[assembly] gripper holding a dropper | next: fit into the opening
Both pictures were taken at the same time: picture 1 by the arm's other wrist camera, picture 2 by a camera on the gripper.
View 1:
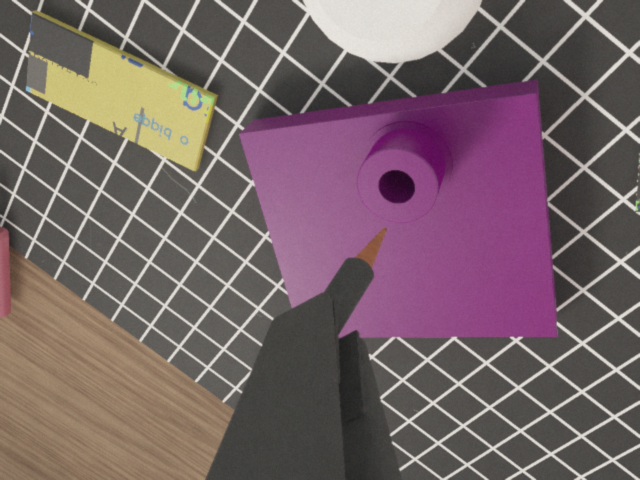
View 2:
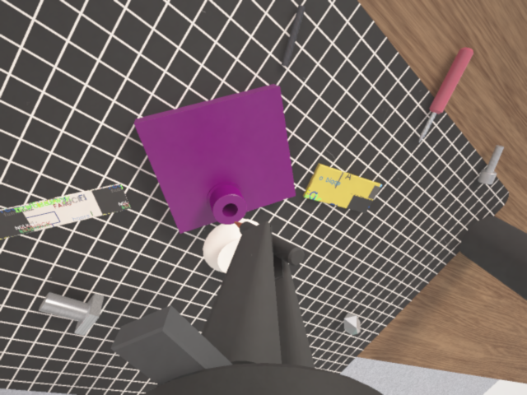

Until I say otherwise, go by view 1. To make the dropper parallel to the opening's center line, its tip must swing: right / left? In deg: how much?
Left, 7°
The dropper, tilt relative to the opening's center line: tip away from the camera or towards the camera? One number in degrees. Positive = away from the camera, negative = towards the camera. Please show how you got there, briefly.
If it were straight, the dropper would be seen about 32° from end-on
It's seen about 51° from end-on
Its rear end leans 51 - 32 = 19° away from the camera, so its tip points towards the camera
Final answer: -19
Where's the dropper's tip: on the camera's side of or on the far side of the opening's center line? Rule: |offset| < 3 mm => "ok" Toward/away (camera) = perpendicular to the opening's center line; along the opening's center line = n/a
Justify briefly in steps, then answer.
View 1: tip at (385, 228), opening at (396, 187)
View 2: tip at (234, 222), opening at (230, 210)
Let g be the gap along the axis, d the offset away from view 1's camera, and s the offset to the right in view 1
s ≈ 1.9 mm
In view 1 it looks 11.8 mm out along the axis: 0.47 g + 0.88 d - 0.01 s = 11.8
In view 2 it looks 8.4 mm out along the axis: 0.53 g - 0.68 d - 0.51 s = 8.4
Solving: g = 20.7 mm, d = 2.4 mm
Final answer: ok
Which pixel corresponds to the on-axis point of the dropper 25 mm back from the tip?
(343, 293)
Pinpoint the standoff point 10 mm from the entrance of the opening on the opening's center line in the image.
(389, 201)
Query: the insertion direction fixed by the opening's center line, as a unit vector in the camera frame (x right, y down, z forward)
[0.29, -0.49, 0.82]
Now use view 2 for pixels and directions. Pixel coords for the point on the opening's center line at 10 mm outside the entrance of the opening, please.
(233, 217)
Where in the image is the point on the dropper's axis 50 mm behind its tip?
(275, 245)
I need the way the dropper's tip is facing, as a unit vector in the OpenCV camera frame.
[-0.49, -0.16, 0.85]
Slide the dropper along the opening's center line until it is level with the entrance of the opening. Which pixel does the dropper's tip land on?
(228, 206)
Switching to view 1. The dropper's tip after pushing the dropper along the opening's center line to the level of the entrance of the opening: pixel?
(399, 195)
